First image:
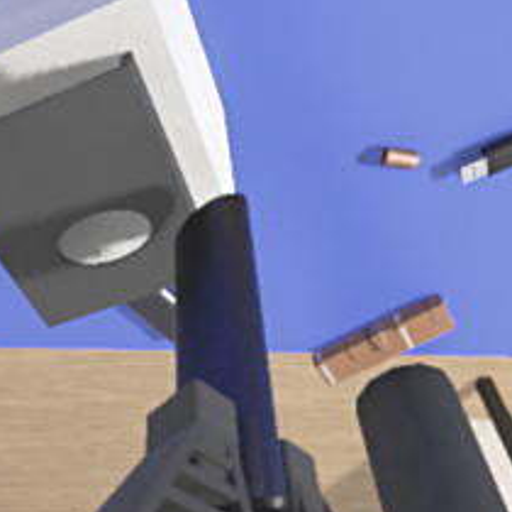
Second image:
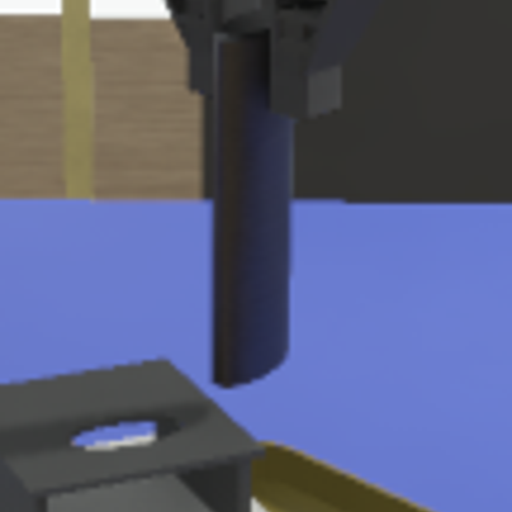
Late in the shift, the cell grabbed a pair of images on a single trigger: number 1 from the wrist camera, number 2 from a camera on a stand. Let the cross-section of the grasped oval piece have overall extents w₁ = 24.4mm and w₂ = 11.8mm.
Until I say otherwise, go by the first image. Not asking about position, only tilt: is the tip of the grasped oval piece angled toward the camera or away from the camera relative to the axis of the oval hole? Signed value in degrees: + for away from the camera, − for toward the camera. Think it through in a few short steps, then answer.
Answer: Tip at [209, 223]
50 mm back along its center line: [219, 372]
If it were straight, that would be at [220, 354]
The difference has a component of 19.7 px away from the camera
At about 3.67 px/mm, that's 19.7 / 3.67 = 5.4 mm
Its rear end leans asin(5.4 / 50) = 6° that way, so its tip points toward the camera
Answer: -6
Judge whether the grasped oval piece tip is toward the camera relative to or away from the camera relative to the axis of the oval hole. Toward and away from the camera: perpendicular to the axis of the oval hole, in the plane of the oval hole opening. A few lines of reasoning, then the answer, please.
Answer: The first image: tip at [209, 223], oval hole at [104, 239]
The second image: tip at [249, 369], oval hole at [126, 431]
Let g be the gap along the axis, d the offset away from the first image's camera, and s the offset to the right in the first image
s ≈ 27.7 mm
In the first image it looks -9.2 mm out along the axis: 0.53 g + 0.84 d - 0.12 s = -9.2
In the second image it looks 14.0 mm out along the axis: 0.91 g - 0.41 d - 0.03 s = 14.0
Solving: g = 10.2 mm, d = -13.5 mm
Answer: Toward
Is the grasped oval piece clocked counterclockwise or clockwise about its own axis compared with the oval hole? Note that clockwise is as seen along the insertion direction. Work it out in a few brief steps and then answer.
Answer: Across its tip, its midline runs from [181, 248] to [240, 195]
Matched to the oval hole, that would run from [171, 236] to [249, 209]
So it's rolled about 25° counterclockwise
Answer: Counterclockwise
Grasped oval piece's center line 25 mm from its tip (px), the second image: [251, 274]
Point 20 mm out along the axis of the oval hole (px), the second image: [125, 350]
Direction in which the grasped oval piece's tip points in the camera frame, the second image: [-0.04, 0.86, 0.52]
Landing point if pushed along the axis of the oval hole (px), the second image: [248, 410]
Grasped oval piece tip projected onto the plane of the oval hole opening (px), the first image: [208, 202]
